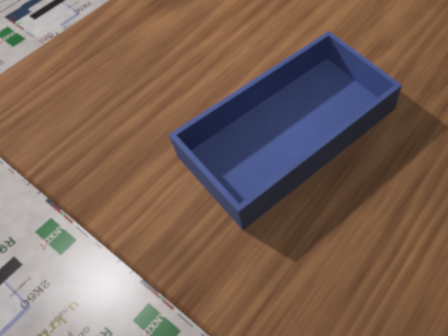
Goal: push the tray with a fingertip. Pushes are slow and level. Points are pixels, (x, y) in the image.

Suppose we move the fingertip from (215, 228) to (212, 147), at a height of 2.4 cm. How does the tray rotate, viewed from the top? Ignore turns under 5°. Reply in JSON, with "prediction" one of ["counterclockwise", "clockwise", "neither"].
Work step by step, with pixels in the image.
In the image, it goes mostly up.
The center of mass is at (290, 124). Projected to the push's height, it's at (289, 114).
The push's line passes left of the center of mass.
Pushing up, left of the center of mass, turns it clockwise.
Answer: {"prediction": "clockwise"}
